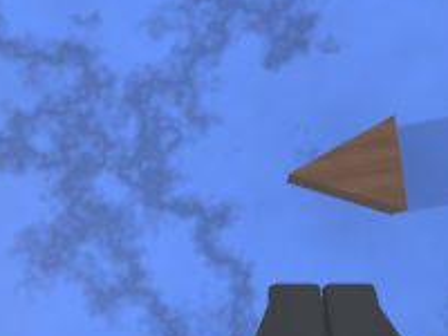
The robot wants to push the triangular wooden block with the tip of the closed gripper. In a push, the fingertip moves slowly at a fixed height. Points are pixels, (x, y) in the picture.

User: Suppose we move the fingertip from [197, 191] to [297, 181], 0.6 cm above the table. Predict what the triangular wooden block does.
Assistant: It slides along with almost no turn.
